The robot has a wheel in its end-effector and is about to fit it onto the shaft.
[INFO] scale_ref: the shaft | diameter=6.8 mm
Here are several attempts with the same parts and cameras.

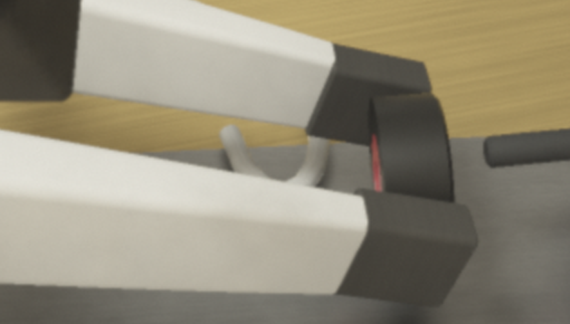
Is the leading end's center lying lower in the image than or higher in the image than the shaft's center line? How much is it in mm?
Lower, 3.6 mm

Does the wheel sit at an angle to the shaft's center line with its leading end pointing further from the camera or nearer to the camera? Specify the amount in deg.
Nearer, 2 degrees

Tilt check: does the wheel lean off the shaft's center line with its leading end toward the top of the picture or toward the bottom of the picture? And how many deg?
Down, 1 degree

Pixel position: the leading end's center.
[441, 174]

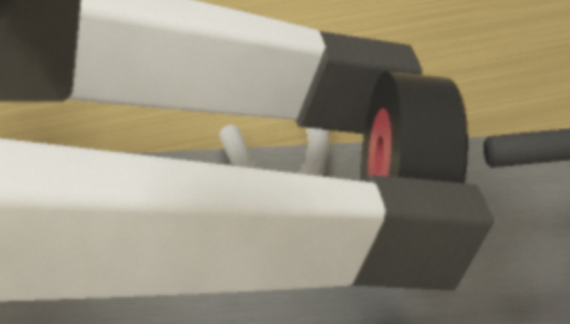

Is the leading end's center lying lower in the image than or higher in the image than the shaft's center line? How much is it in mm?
Lower, 0.7 mm

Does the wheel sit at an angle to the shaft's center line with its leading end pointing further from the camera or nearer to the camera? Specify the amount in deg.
Further, 7 degrees

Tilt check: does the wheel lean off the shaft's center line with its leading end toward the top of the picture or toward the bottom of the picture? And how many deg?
Down, 10 degrees

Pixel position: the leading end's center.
[442, 159]

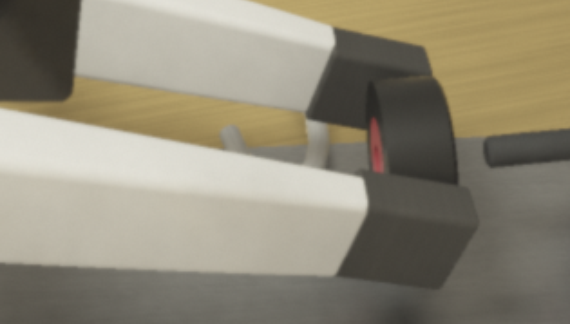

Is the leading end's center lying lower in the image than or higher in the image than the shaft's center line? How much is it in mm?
0.0 mm

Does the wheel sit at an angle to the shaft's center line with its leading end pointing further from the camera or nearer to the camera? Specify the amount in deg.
0 degrees

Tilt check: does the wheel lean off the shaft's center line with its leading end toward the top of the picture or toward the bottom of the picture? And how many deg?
0 degrees

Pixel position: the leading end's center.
[441, 156]

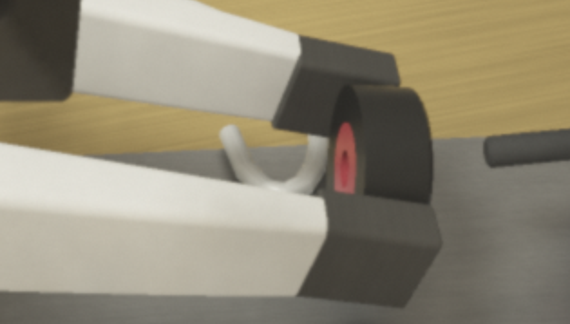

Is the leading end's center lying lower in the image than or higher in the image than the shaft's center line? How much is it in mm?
Lower, 2.2 mm

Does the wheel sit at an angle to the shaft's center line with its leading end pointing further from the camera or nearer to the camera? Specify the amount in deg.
Further, 8 degrees

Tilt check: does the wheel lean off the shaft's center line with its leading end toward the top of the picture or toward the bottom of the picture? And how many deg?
Down, 7 degrees

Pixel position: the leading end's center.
[409, 170]

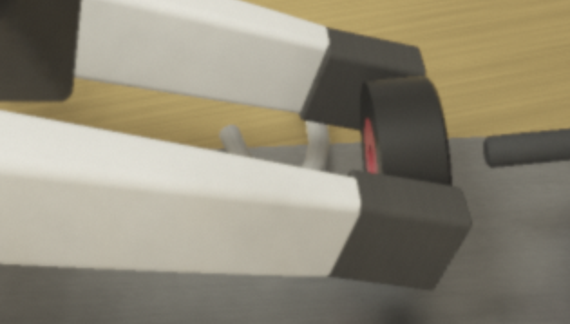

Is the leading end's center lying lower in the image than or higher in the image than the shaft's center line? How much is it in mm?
0.0 mm

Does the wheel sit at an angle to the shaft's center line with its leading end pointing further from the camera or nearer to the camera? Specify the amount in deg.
0 degrees

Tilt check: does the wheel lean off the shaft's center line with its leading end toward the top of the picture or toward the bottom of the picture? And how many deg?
0 degrees

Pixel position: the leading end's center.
[435, 157]

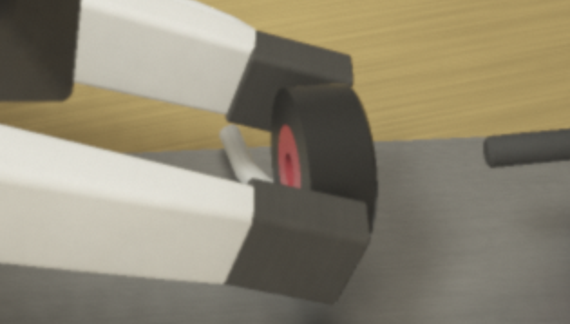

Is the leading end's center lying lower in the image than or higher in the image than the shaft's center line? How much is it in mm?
Higher, 0.1 mm

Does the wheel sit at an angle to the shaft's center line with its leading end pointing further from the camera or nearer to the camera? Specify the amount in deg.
Further, 11 degrees

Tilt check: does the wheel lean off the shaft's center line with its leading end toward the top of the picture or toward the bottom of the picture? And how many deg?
0 degrees

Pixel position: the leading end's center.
[353, 164]

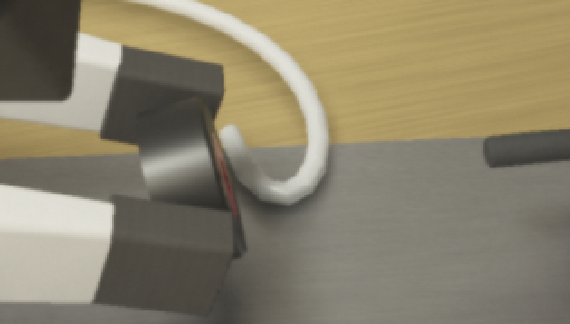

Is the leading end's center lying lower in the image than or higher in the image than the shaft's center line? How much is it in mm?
Higher, 0.4 mm

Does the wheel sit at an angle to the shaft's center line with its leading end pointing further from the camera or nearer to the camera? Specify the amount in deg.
Nearer, 2 degrees

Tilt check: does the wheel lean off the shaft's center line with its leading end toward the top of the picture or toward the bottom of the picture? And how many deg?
Up, 11 degrees

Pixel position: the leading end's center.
[225, 175]

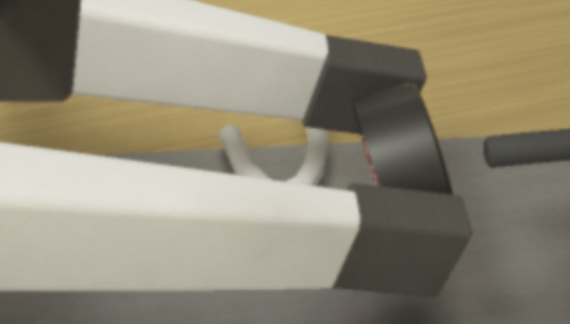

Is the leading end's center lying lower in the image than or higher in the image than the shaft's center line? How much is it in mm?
Lower, 0.5 mm

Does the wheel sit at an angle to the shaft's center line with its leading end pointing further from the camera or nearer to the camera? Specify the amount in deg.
Nearer, 5 degrees

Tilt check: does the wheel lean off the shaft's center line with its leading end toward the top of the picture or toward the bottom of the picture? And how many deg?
Up, 11 degrees

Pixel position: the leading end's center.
[436, 159]
